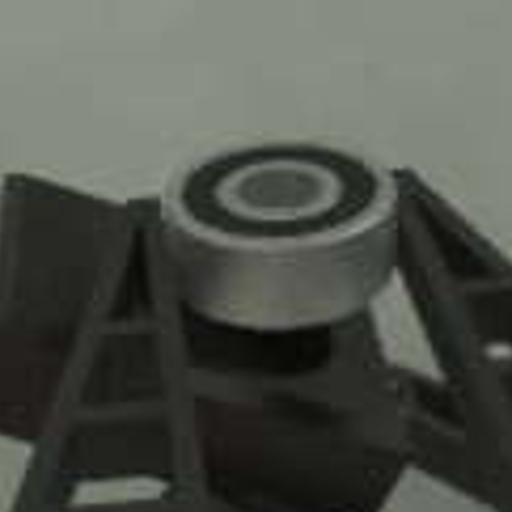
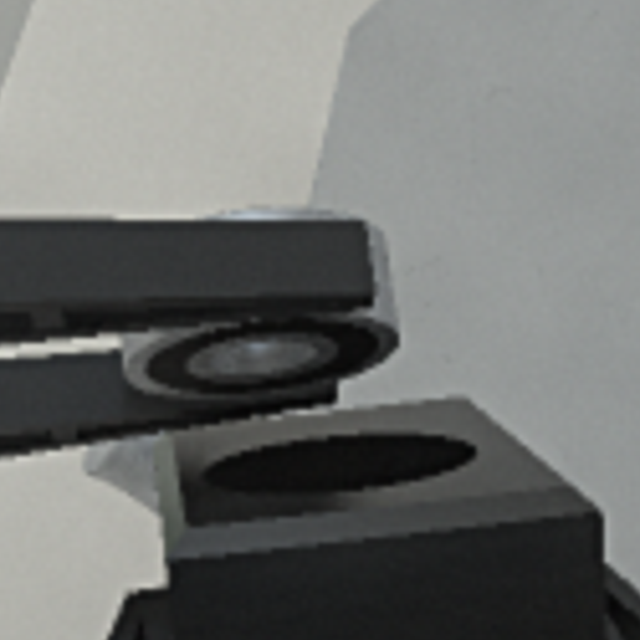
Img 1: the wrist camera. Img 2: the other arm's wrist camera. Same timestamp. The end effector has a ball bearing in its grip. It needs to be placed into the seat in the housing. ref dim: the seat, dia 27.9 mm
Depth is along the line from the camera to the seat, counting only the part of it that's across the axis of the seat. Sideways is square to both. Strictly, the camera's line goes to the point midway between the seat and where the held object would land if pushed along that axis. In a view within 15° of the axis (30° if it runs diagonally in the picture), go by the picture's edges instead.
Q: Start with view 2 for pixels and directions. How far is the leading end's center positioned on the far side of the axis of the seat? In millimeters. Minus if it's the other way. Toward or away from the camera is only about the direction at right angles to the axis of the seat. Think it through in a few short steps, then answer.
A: View 2: leading end at [262, 358], seat at [339, 461]
View 1: leading end at [282, 265], seat at [235, 308]
Let g be the gap along the axis, d the offset away from view 2's camera, and s the offset to the right in view 2
s ≈ -6.7 mm
In view 2 it looks 10.8 mm out along the axis: 0.98 g + 0.2 d = 10.8
In view 1 it looks 2.9 mm across the axis (right is positive): -0.97 d - 0.22 s = 2.9
Solving: g = 11.3 mm, d = -1.5 mm
Answer: -1.5

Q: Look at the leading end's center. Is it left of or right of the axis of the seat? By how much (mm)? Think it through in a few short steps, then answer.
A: Leading end at [262, 358], seat at [339, 461]
Gap along the axis ≈ 11.3 mm
Pushed straight in, it lands at [273, 470]
Its miss has a component of 66.6 px left
Scale that way ≈ 10.0 px/mm
Offset = 66.6 / 10.0 = 6.7 mm
Answer: 6.7 mm left

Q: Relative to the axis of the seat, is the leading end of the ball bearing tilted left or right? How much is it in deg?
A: 2° right

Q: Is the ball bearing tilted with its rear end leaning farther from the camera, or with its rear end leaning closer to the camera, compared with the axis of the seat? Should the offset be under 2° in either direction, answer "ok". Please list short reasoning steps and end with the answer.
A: If it were straight, the ball bearing would be seen about 82° from end-on
It's seen about 107° from end-on
Its rear end leans 107 - 82 = 25° farther from the camera, so its leading end points closer to the camera
Answer: Farther
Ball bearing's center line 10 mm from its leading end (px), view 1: [279, 192]
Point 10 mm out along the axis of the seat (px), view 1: [265, 244]
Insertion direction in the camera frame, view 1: [-0.31, 0.88, 0.36]
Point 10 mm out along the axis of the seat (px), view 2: [330, 363]
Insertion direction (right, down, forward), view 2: [0.12, 0.98, 0.16]
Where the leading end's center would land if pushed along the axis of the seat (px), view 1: [245, 339]
